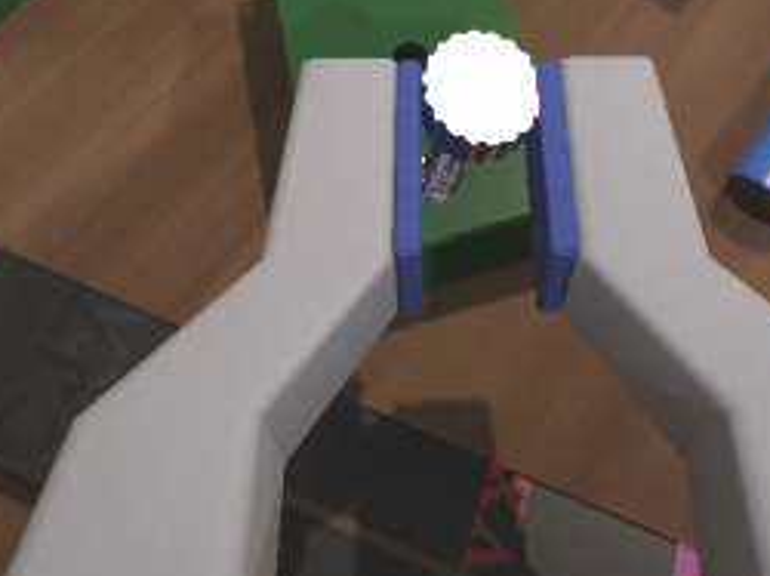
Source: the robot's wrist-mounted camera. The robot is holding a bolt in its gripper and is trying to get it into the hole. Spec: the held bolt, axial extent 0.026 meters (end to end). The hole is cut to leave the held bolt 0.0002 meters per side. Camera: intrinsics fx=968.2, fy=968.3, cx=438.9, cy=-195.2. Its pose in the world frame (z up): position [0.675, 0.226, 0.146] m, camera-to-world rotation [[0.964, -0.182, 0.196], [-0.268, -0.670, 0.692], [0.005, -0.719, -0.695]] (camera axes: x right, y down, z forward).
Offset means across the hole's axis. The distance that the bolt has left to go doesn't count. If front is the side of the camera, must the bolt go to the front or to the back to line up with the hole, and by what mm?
To the back, 28.1 mm.
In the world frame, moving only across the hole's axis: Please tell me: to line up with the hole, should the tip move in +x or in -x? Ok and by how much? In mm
+x, 3.6 mm
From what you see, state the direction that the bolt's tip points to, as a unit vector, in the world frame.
[-0.15, 0.11, -0.98]
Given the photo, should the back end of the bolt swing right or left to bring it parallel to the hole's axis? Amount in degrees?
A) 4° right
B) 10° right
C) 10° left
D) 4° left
C
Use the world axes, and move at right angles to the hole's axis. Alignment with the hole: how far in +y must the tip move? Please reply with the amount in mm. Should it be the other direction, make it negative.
28.1
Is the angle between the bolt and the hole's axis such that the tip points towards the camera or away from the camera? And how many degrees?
Away, 4°
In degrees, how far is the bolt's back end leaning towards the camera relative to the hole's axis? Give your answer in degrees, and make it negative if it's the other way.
4
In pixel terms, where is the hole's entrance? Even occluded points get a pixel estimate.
(410, 56)
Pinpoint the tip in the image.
(436, 183)
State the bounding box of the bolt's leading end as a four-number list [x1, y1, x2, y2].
[416, 162, 456, 203]
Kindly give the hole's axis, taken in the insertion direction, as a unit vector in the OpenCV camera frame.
[-0.01, 0.72, 0.69]
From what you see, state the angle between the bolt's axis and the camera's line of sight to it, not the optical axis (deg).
23°
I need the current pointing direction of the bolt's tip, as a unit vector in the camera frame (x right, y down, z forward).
[-0.18, 0.66, 0.73]
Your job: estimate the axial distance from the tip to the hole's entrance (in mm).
18.1 mm
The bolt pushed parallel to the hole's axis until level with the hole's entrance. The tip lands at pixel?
(436, 244)
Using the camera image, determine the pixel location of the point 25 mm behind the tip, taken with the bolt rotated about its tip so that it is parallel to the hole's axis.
(437, 71)
